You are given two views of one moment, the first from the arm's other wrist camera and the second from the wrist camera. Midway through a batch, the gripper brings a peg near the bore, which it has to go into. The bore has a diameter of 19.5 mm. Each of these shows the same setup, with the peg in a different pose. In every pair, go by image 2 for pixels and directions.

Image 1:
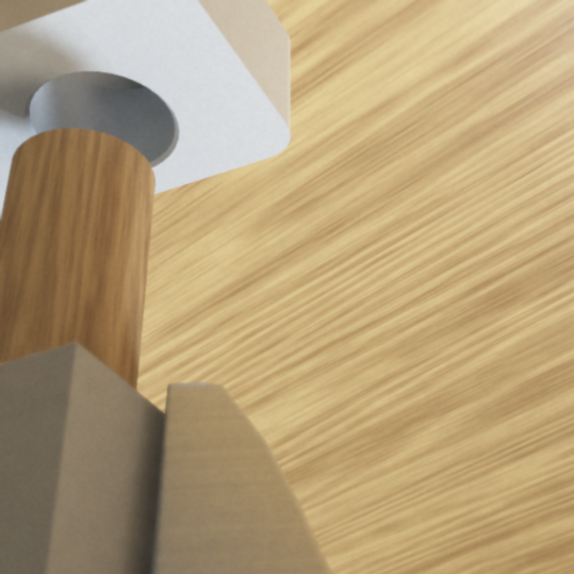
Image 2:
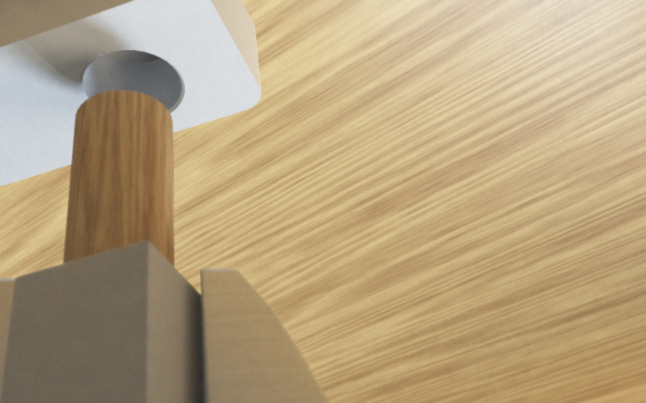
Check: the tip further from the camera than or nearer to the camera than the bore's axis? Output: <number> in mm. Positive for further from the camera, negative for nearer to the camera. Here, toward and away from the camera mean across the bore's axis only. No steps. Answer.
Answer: -1.3
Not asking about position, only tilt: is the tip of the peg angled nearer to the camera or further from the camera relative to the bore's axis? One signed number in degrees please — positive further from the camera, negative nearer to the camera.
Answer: 0
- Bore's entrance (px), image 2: (132,88)
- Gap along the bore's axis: 10.8 mm

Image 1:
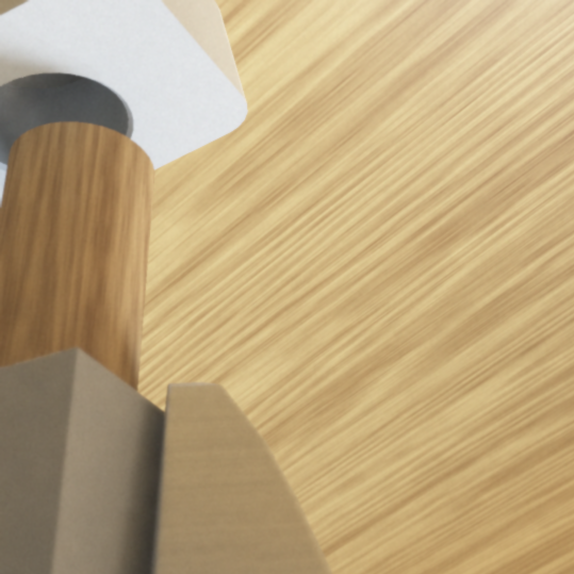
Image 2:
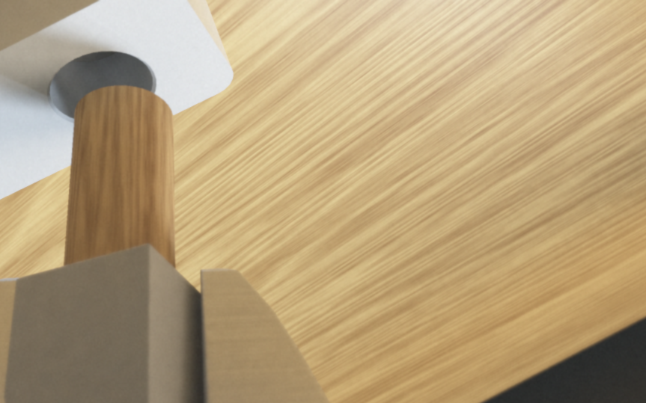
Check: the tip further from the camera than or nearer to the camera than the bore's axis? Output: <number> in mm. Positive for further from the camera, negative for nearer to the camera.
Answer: +1.3
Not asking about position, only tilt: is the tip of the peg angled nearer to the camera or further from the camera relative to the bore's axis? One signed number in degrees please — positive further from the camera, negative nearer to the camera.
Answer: +1
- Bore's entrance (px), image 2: (103,90)
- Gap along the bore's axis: 6.8 mm

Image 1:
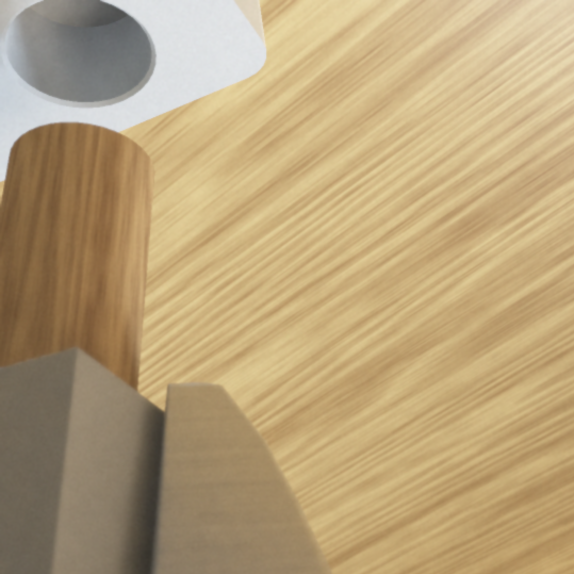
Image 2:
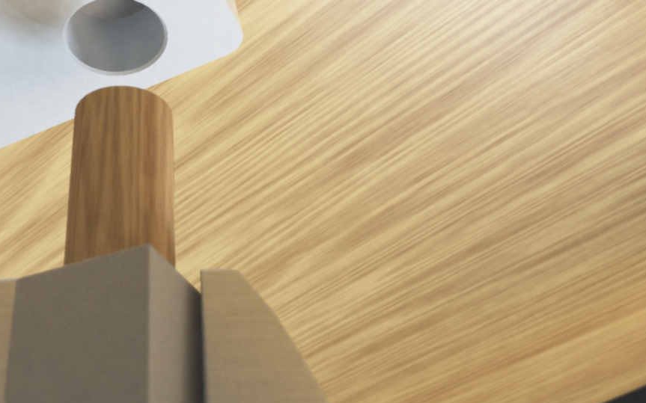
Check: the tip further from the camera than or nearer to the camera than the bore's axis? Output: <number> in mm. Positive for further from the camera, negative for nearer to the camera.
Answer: +2.2
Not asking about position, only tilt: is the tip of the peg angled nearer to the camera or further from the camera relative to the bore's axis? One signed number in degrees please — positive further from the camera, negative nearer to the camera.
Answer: -3
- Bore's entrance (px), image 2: (116,38)
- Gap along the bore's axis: 19.9 mm

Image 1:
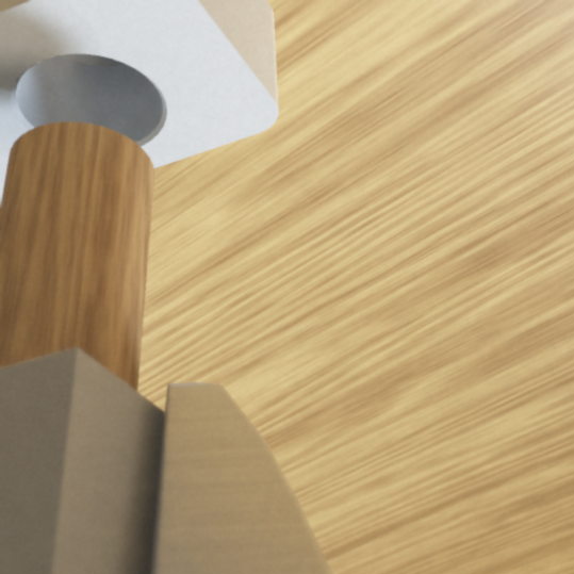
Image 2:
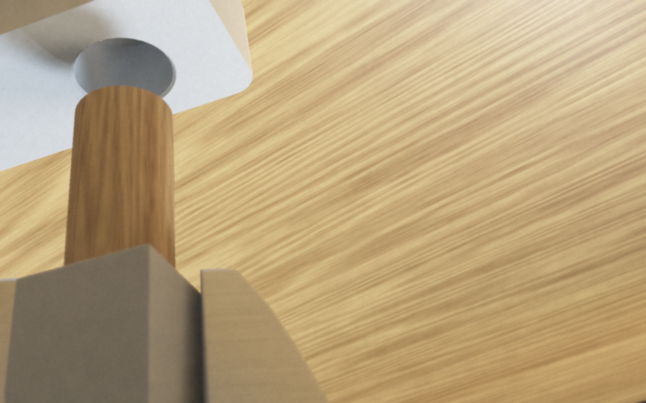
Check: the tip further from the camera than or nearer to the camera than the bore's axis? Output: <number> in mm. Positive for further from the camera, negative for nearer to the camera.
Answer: -2.1
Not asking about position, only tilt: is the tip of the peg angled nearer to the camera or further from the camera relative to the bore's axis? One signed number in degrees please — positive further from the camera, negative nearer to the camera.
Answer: 0
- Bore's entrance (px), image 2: (124,75)
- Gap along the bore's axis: 12.9 mm
